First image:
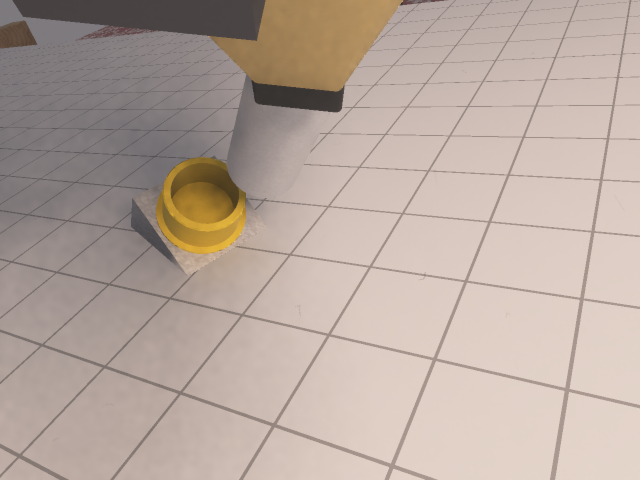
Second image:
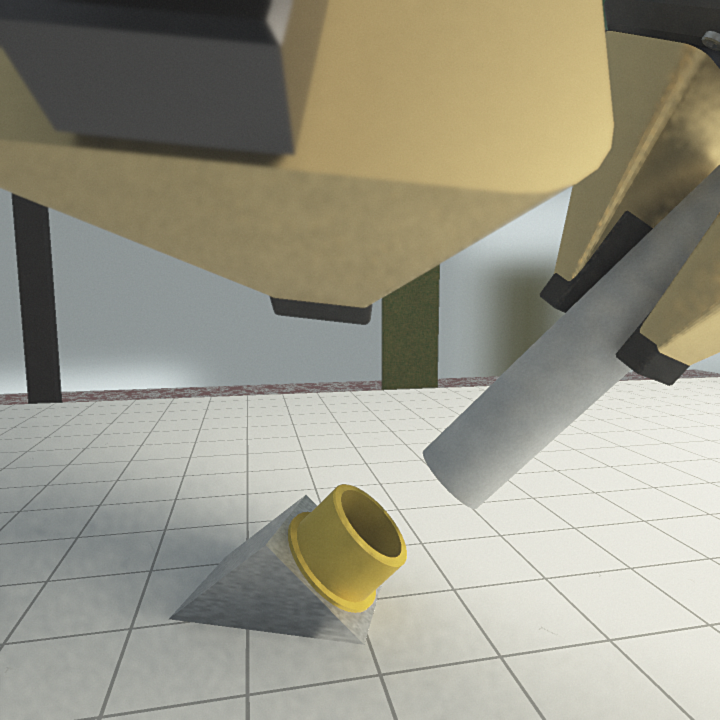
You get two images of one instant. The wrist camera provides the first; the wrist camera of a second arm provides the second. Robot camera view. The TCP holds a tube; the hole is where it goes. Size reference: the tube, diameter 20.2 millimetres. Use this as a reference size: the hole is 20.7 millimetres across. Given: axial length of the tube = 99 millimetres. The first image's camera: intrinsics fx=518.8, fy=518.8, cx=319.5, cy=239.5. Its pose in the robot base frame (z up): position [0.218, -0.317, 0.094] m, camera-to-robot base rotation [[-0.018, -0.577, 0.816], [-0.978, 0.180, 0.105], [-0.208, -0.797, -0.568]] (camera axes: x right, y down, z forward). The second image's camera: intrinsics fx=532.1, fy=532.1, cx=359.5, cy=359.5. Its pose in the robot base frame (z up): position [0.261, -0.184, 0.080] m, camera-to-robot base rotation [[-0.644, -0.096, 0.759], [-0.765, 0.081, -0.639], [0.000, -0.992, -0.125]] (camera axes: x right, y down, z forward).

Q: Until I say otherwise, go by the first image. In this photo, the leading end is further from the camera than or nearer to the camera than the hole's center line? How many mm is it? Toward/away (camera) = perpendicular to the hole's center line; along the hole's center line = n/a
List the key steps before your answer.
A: The first image: leading end at (262, 165), hole at (205, 192)
The second image: leading end at (450, 478), hole at (371, 522)
Let g be the gap along the axis, d the offset away from the first image's camera, and s the offset to the right in the first image
s ≈ 13.9 mm
In the first image it looks 10.5 mm out along the axis: 0.44 g + 0.89 d - 0.09 s = 10.5
In the second image it looks 23.0 mm out along the axis: 0.91 g + 0.25 d + 0.32 s = 23.0
Solving: g = 19.4 mm, d = 3.6 mm
So: 3.6 mm further

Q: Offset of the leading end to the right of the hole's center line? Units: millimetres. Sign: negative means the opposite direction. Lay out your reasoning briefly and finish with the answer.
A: Leading end at (262, 165), hole at (205, 192)
Gap along the axis ≈ 19.3 mm
Pushed straight in, it lands at (252, 195)
Its miss has a component of 45.5 px to the right
Scale that way ≈ 3.28 px/mm
Offset = 45.5 / 3.28 = 13.9 mm
So: 13.9
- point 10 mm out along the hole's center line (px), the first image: (208, 177)
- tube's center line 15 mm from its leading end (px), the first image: (273, 137)
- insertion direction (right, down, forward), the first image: [-0.27, 0.35, 0.90]
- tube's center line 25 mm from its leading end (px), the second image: (519, 413)
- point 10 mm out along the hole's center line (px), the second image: (398, 496)
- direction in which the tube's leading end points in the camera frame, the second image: [-0.67, 0.71, 0.22]
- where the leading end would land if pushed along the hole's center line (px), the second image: (400, 524)

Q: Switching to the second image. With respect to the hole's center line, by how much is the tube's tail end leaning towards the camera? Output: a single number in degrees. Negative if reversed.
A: 0
